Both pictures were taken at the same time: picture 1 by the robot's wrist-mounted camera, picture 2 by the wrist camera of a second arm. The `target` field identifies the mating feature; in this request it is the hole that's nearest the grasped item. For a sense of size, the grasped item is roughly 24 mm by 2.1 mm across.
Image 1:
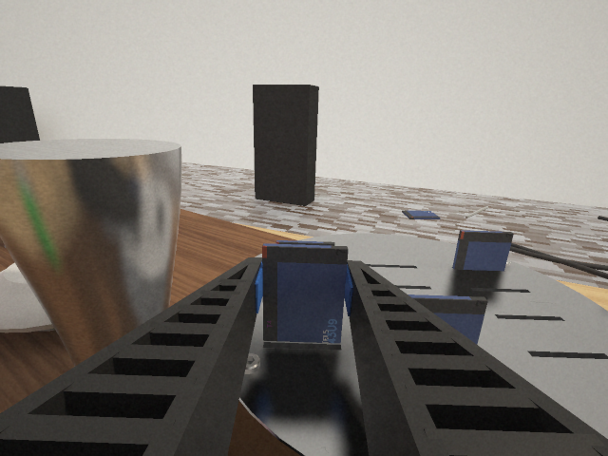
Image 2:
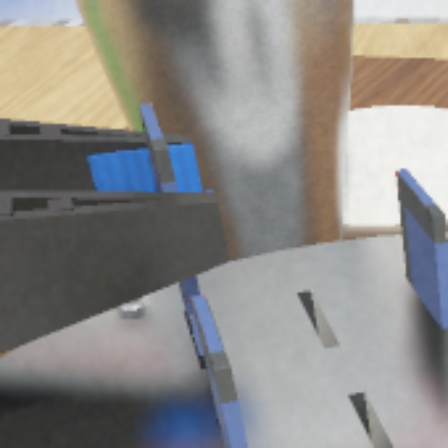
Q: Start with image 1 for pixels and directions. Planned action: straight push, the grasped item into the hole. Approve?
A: Yes. It's lined up and straight, so push it straight in.
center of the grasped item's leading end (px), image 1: (302, 340)
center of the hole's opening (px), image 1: (302, 346)
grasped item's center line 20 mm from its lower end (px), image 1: (304, 283)
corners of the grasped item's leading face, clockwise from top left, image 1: (264, 336), (340, 339), (340, 343), (263, 341)
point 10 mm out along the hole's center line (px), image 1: (303, 319)
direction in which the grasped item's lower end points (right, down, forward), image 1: [-0.03, 0.94, 0.33]
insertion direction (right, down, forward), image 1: [-0.03, 0.94, 0.34]
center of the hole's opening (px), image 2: (199, 337)
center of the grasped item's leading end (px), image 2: (197, 325)
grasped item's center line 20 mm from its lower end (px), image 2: (170, 205)
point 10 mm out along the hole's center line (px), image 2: (186, 280)
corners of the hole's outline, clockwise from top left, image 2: (183, 310), (198, 308), (217, 366), (201, 369)
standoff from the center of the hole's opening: 2 mm
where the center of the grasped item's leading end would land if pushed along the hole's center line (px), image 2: (199, 337)
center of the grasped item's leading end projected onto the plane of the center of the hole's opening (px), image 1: (301, 345)
